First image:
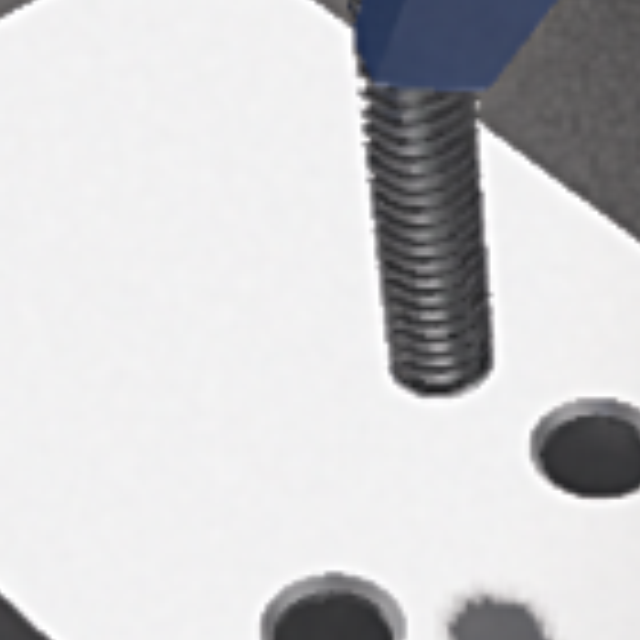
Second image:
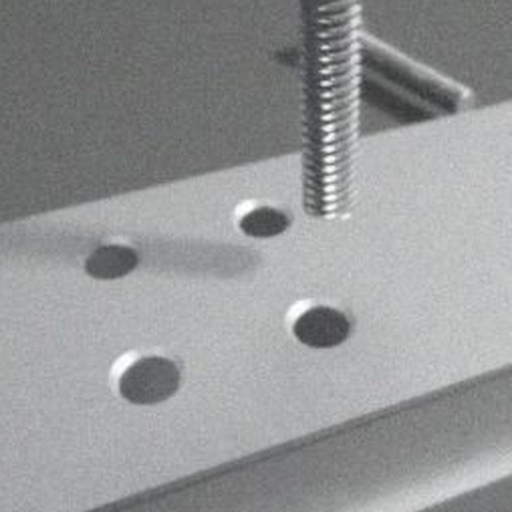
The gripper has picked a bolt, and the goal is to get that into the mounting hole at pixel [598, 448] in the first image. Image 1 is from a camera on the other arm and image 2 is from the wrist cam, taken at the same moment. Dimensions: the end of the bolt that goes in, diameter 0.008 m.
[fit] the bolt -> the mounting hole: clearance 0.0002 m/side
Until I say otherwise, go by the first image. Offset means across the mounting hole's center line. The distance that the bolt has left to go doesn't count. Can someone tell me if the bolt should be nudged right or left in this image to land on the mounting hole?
It should be nudged right.
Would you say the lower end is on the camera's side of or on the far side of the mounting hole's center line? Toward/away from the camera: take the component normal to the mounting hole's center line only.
Camera's side
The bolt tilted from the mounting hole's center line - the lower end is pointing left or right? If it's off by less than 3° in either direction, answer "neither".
Right
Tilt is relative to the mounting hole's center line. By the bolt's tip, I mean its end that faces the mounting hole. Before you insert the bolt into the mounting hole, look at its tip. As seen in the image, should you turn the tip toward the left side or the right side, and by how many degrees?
The left side, 3.8 degrees
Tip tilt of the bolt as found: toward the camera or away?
As found, the tip is tilted 1.6° away from the camera.
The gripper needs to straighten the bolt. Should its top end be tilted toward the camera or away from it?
away
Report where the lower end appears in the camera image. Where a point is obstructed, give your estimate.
(441, 362)
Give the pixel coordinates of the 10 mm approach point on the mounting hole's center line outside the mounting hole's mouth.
(603, 352)
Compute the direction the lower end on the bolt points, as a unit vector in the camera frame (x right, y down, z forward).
[0.06, 0.71, 0.71]
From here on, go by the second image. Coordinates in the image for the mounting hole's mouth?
(320, 322)
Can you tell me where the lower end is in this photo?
(329, 207)
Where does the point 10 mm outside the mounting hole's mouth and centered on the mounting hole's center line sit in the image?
(320, 273)
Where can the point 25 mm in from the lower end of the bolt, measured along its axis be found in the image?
(329, 41)
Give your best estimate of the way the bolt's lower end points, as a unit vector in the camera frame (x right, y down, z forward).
[0.00, 0.75, 0.66]
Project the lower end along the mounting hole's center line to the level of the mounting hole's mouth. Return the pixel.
(329, 266)
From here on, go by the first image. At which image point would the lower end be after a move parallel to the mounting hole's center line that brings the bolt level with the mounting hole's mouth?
(440, 476)
